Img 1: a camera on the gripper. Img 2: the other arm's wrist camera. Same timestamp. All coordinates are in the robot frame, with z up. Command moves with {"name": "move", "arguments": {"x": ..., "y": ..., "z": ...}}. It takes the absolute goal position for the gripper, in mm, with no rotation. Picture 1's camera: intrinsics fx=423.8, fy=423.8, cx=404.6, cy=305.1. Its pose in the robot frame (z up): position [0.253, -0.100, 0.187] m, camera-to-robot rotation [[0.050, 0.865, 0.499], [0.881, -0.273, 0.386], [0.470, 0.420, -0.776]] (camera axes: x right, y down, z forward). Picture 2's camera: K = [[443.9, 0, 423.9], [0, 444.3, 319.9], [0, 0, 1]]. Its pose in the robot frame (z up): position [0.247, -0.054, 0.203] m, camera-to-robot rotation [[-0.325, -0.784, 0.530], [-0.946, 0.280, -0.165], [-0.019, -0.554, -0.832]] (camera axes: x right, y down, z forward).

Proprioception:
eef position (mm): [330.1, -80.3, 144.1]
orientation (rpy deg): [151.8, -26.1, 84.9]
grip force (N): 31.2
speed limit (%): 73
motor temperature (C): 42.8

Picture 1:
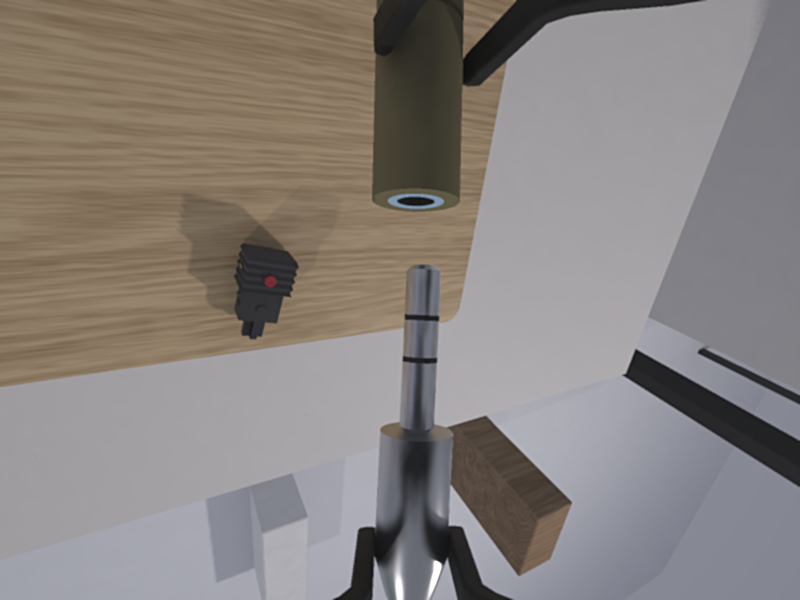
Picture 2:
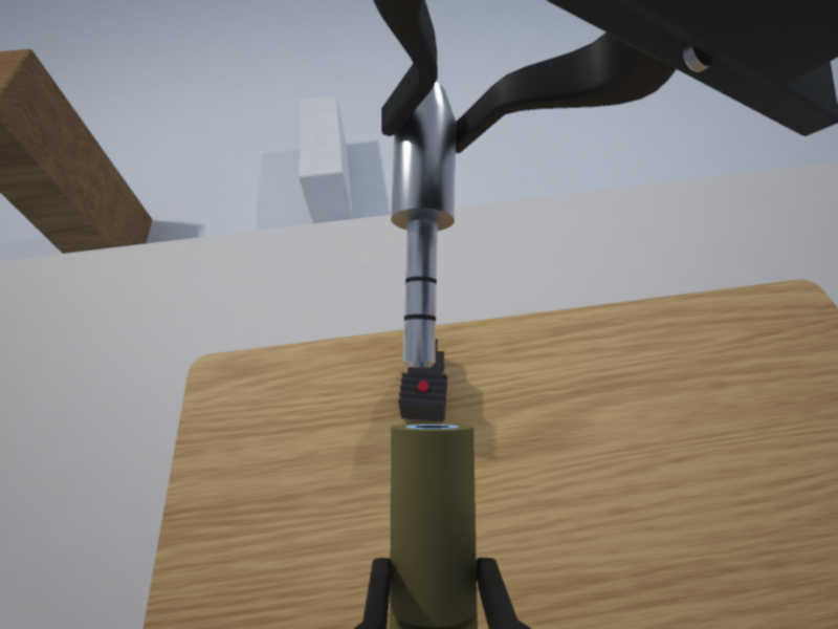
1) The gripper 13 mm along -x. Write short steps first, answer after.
Now at [330.1, -80.3, 144.1]
Move by [-13.0, 0.0, 0.0]
x: 330.1 - 13.0 = 317.1
y: -80.3 + 0.0 = -80.3
z: 144.1 + 0.0 = 144.1
=> {"name": "move", "arguments": {"x": 317.1, "y": -80.3, "z": 144.1}}

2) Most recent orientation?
[151.8, -26.1, 84.9]

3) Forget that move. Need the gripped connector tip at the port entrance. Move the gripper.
{"name": "move", "arguments": {"x": 319.3, "y": -79.3, "z": 140.0}}
